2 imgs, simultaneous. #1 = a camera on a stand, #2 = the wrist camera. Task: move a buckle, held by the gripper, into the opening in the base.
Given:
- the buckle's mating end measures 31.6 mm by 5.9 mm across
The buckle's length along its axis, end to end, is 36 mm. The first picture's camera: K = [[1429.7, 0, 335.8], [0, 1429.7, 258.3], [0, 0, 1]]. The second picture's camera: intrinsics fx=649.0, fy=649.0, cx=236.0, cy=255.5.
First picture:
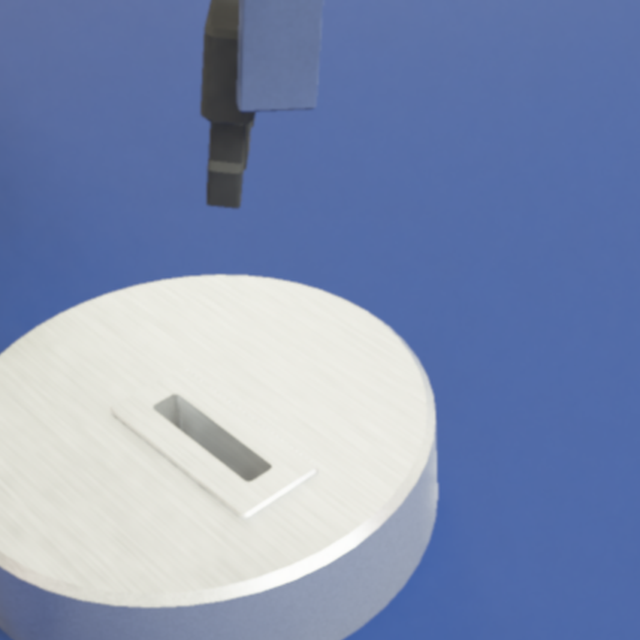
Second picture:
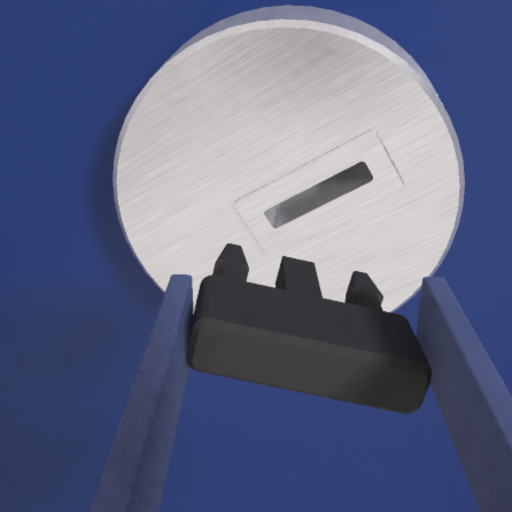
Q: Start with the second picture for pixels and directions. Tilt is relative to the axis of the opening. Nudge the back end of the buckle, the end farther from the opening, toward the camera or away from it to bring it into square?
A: Away from it
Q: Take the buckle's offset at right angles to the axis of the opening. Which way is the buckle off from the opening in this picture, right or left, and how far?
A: Left, 4.4 mm
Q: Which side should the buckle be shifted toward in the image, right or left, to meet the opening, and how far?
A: Right, 4.4 mm
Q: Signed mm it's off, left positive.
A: 4.4 mm
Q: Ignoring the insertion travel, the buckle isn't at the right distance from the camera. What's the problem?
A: It's too close to the camera.
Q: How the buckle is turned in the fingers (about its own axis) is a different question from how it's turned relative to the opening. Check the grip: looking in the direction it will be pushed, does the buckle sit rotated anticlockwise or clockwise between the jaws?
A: It sits rotated clockwise between the jaws.
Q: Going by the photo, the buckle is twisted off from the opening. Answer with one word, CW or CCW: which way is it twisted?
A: CW
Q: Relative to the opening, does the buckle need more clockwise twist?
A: No.
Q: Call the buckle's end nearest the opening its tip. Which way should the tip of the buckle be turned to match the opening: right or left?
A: Right
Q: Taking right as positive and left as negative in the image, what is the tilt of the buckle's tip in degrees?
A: -6°
